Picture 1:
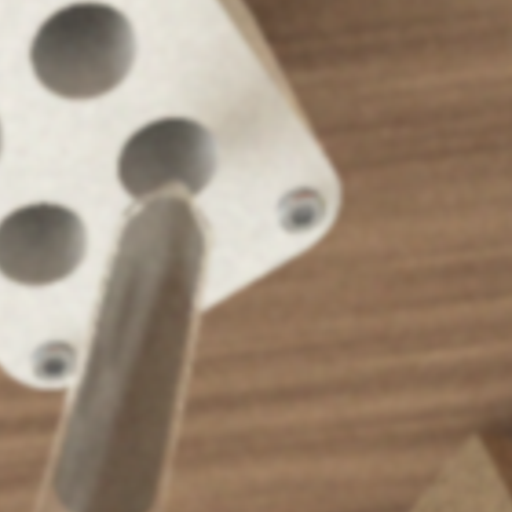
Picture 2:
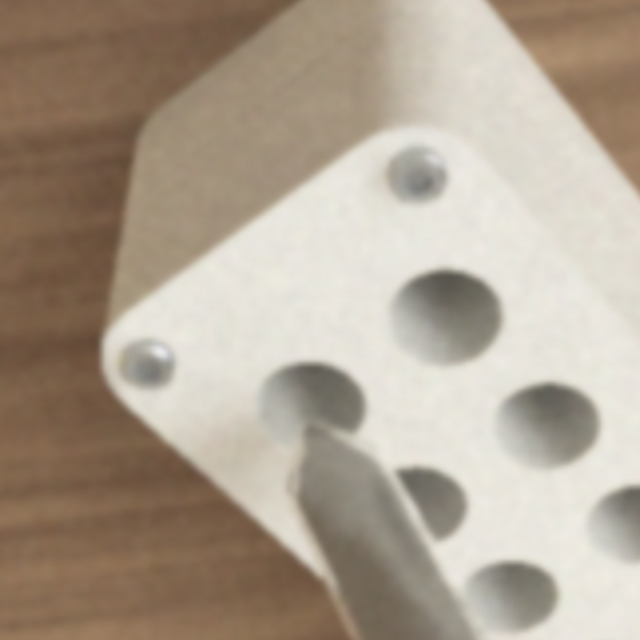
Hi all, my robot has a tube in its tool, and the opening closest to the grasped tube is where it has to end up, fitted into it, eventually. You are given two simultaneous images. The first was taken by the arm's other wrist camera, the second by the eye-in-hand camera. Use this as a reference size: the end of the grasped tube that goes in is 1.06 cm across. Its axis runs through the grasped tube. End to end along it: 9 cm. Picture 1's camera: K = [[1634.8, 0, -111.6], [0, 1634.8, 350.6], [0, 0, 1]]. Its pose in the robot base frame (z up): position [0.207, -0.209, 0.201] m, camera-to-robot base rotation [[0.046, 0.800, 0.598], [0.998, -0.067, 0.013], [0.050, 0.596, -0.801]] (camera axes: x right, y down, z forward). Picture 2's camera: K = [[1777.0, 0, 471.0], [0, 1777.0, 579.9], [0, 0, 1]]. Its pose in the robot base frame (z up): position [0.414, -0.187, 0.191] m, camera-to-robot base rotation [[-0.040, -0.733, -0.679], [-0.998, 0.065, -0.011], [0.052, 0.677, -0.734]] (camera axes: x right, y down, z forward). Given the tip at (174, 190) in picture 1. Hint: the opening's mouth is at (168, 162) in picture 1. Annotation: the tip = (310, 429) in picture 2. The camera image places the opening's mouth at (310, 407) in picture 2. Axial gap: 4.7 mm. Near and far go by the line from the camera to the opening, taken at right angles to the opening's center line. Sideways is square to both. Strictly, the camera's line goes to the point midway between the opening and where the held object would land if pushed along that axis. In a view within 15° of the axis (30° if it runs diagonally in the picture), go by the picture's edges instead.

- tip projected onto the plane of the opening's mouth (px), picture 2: (310, 401)
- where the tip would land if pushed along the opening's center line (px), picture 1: (166, 168)
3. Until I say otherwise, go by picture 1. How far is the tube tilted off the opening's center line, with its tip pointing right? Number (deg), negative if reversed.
+17
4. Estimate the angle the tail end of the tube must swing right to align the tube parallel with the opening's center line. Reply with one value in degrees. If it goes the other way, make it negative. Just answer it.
+17
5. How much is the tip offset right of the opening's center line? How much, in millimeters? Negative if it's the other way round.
0
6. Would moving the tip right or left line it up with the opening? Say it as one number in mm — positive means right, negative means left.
0
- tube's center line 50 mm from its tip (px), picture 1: (104, 489)
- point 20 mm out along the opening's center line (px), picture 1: (204, 260)
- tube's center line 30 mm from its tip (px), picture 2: (407, 614)
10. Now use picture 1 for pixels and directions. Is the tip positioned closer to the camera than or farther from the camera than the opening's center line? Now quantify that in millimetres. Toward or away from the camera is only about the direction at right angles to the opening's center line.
farther, 1 mm
